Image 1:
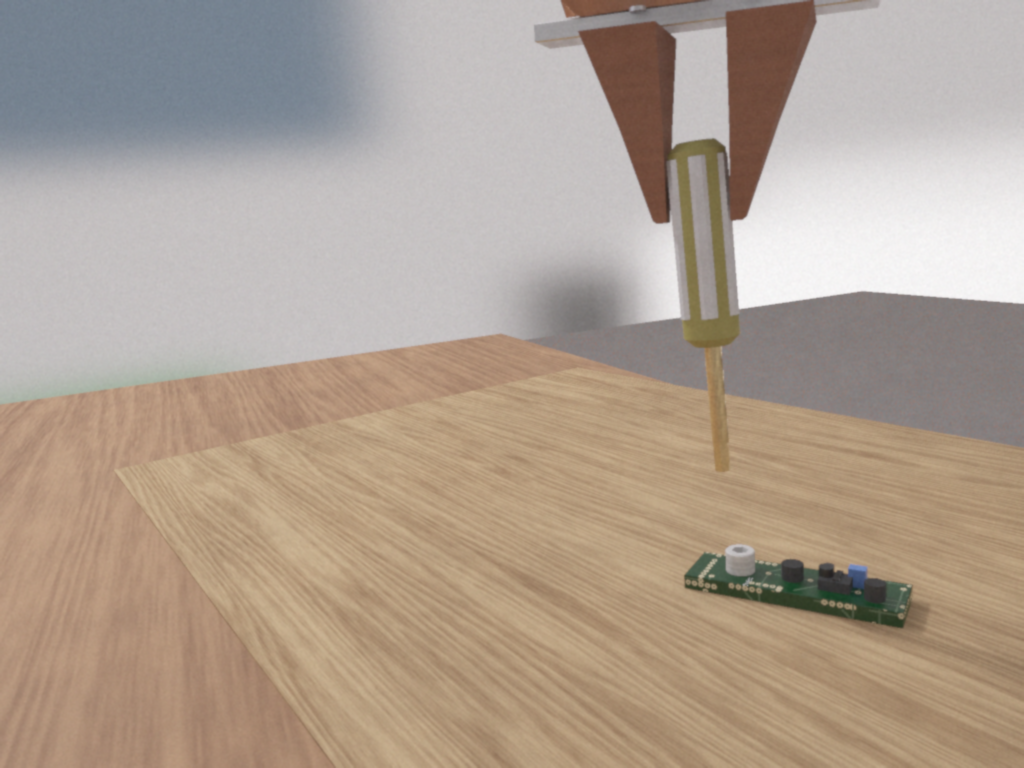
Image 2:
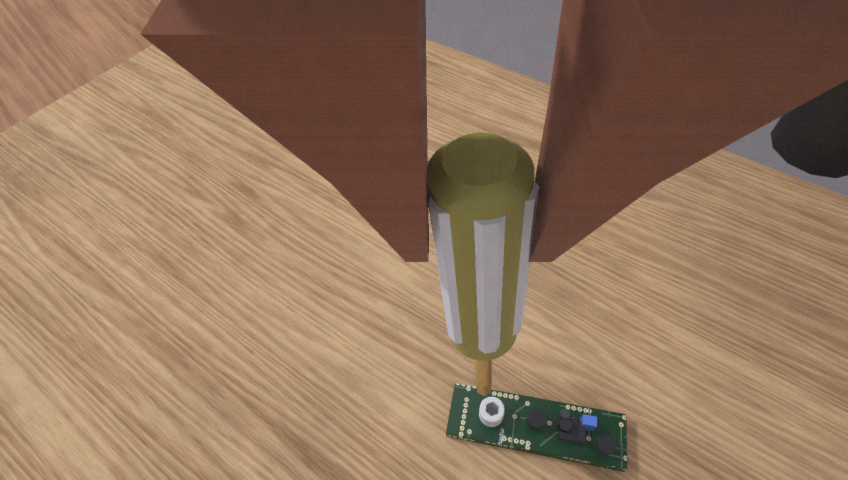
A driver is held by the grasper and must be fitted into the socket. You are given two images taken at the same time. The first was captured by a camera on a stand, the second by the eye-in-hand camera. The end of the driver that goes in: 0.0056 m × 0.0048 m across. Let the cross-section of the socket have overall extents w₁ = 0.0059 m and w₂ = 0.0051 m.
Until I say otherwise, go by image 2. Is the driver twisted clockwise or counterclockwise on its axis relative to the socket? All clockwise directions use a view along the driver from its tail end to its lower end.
counterclockwise
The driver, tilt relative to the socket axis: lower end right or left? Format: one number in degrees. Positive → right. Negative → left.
3
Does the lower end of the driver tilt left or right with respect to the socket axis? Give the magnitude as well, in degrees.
right, 3°
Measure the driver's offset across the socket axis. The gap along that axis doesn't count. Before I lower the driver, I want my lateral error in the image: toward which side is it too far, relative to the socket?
The left.
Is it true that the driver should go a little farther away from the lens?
Yes
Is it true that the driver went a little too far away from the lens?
No
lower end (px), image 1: (723, 470)
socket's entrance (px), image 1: (740, 549)
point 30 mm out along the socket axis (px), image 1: (738, 469)
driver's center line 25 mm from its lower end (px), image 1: (717, 399)
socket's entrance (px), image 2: (492, 408)
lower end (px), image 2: (483, 388)
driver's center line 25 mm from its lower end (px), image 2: (483, 360)
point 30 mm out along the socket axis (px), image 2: (497, 382)
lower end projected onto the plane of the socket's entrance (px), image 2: (480, 414)
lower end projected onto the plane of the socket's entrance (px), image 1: (725, 551)
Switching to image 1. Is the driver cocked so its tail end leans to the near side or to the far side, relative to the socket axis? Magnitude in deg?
far side, 1°
